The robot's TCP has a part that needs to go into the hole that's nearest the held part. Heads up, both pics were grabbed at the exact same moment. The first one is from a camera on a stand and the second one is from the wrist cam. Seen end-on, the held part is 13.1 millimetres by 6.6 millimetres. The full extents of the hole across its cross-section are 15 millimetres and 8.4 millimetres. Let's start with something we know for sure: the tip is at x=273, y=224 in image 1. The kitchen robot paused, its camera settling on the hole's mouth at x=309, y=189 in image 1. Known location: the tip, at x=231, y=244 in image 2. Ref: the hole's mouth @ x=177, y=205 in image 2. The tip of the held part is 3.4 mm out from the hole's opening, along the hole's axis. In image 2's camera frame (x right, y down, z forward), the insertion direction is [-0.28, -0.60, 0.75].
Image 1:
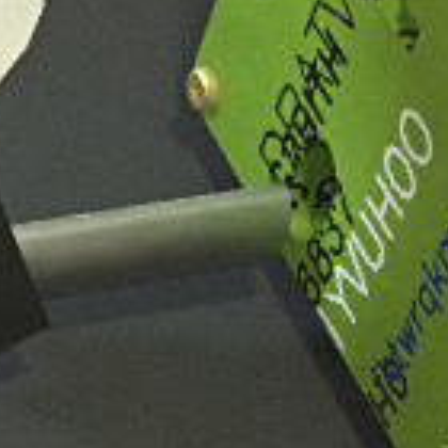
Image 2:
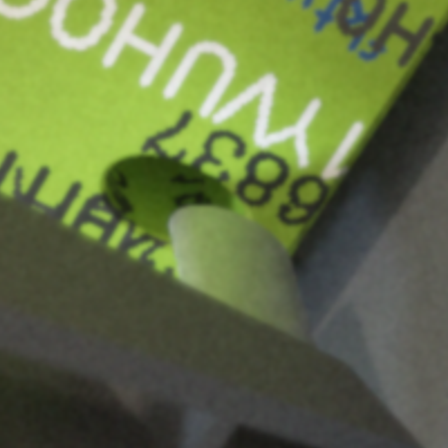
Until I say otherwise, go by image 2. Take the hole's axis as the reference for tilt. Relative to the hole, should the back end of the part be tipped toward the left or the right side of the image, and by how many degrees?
Toward the right side, 1.6 degrees
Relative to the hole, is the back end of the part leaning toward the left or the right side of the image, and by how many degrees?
Toward the left side, 1.6 degrees
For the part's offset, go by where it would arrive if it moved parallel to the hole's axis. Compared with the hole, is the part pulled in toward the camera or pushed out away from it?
Pushed out
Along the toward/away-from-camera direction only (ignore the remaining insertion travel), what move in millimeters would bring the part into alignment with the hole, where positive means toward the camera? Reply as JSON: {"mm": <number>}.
{"mm": 3.7}
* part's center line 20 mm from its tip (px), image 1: x=122, y=248
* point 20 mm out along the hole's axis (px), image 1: x=159, y=218
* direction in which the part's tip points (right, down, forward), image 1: [0.96, -0.15, 0.24]
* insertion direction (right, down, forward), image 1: [0.95, -0.18, 0.24]
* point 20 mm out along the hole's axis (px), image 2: x=207, y=311
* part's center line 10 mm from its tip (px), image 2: x=244, y=298
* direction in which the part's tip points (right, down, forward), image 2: [-0.26, -0.61, 0.75]
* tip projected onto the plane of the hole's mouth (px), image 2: x=225, y=227
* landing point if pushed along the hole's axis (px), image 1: x=298, y=219
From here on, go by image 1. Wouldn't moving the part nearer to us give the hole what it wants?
Yes
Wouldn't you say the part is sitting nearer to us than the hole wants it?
No
